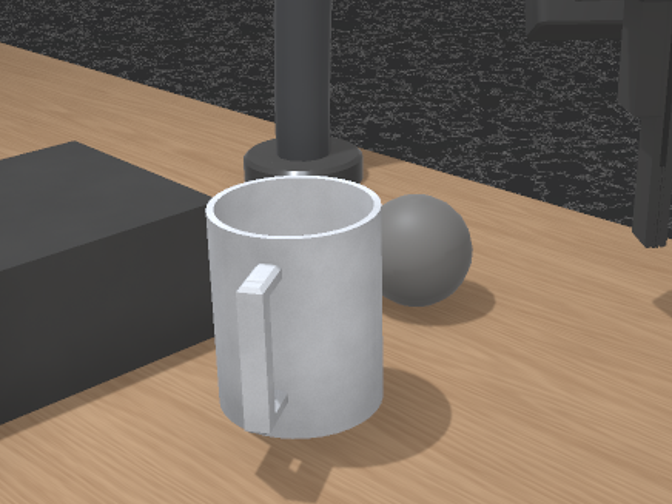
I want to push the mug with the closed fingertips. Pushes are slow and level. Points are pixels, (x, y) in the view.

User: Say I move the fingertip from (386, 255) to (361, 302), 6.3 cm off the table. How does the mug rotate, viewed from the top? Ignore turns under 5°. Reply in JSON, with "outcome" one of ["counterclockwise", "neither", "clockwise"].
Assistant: {"outcome": "clockwise"}
